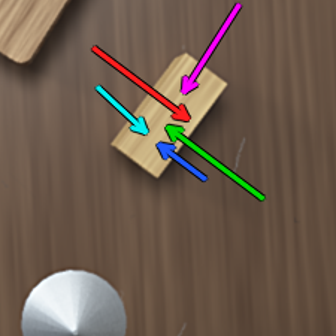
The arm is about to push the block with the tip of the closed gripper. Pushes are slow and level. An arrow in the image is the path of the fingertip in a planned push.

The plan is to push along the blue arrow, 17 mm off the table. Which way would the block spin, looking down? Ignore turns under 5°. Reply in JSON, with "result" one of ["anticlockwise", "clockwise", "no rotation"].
{"result": "clockwise"}
